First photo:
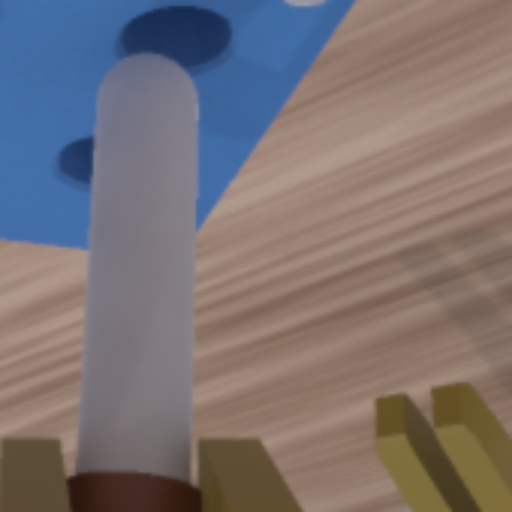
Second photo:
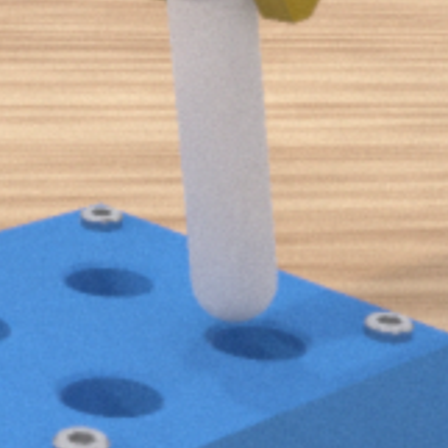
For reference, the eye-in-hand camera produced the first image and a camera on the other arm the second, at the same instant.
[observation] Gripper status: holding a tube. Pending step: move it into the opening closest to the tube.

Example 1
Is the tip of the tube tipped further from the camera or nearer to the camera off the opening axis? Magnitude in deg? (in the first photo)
Nearer, 7 degrees

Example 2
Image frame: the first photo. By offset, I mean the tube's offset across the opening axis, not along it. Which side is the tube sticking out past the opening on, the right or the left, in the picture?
left

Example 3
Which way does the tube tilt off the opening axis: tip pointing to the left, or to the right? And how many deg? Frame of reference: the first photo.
Right, 6 degrees

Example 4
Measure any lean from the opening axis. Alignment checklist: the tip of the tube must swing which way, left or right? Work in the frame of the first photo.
left
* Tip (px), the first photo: (149, 59)
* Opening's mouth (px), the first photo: (176, 43)
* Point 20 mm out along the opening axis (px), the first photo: (196, 249)
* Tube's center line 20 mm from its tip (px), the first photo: (140, 282)
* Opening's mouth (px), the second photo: (258, 339)
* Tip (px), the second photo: (237, 317)
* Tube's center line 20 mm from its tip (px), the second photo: (222, 134)
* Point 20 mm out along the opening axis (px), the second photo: (273, 151)
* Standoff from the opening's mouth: 1.7 mm
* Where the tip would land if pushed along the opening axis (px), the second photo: (236, 333)
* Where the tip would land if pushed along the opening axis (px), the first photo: (147, 42)

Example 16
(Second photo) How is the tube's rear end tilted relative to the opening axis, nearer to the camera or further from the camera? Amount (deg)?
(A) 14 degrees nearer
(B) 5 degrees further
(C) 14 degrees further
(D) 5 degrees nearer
D

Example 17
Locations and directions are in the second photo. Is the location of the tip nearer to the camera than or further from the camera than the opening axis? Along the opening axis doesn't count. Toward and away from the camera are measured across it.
Further
